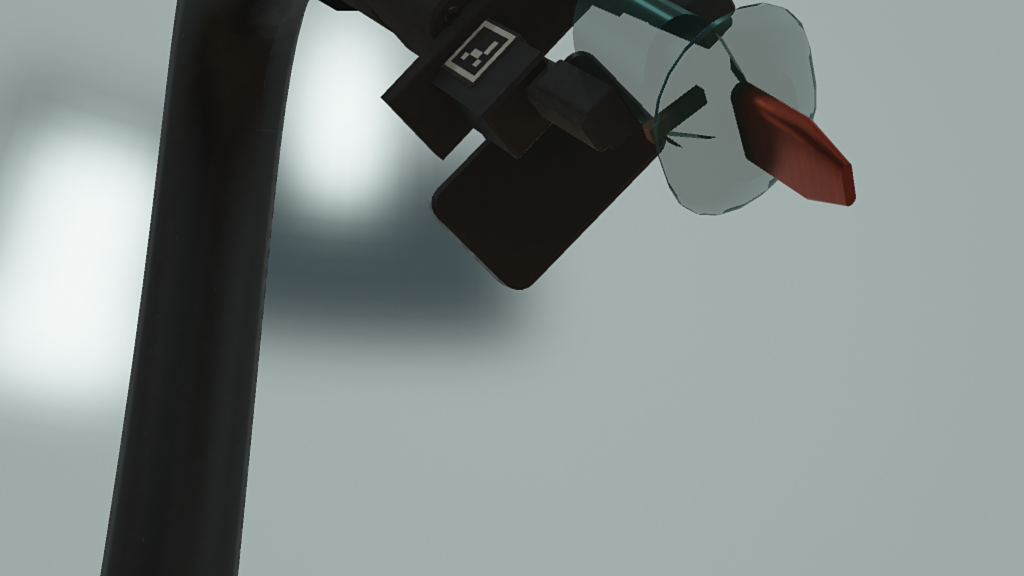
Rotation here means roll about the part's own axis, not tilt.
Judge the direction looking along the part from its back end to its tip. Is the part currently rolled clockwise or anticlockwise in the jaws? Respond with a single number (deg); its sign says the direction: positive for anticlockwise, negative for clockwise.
10
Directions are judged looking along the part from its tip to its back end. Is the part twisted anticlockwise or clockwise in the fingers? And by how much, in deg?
10° clockwise
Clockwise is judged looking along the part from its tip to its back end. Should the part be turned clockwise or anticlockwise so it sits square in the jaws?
anticlockwise
